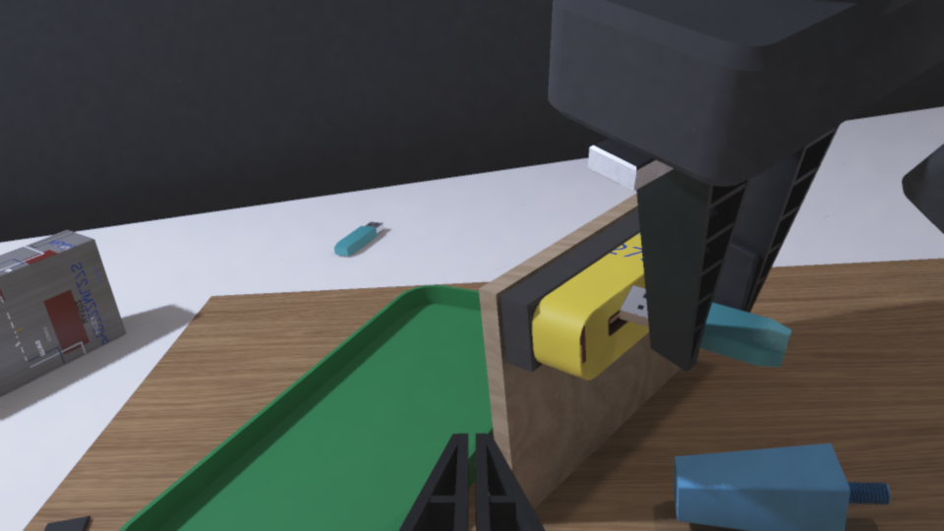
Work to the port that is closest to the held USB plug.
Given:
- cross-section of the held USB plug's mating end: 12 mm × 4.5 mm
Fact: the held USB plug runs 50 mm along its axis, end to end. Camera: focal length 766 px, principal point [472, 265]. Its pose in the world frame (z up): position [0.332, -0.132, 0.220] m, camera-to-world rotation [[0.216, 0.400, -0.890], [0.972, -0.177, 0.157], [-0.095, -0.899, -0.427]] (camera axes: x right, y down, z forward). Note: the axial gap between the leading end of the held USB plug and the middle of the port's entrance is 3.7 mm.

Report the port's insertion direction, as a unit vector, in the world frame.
[-0.81, -0.59, 0.00]

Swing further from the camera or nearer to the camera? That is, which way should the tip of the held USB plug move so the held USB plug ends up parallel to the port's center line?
further

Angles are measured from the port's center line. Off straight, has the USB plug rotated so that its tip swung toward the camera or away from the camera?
Toward the camera

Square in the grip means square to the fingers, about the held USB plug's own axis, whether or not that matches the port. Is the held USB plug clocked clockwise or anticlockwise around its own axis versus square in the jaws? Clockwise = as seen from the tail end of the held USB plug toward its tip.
anticlockwise

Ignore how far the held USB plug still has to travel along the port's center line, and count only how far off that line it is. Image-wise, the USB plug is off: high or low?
High

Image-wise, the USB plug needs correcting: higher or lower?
Lower

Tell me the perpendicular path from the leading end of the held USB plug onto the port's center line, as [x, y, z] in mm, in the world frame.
[-1.3, 1.8, -8.5]

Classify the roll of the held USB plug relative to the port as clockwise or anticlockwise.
anticlockwise

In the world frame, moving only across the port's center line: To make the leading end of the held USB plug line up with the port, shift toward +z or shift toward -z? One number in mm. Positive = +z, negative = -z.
-9

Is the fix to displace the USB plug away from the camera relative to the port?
Yes
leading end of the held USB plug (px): [626, 301]
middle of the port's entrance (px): [620, 318]
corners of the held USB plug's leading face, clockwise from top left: [632, 284], [631, 294], [619, 318], [619, 309]
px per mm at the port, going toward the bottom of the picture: 3.0
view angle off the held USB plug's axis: 78 degrees
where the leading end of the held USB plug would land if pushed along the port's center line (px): [616, 298]
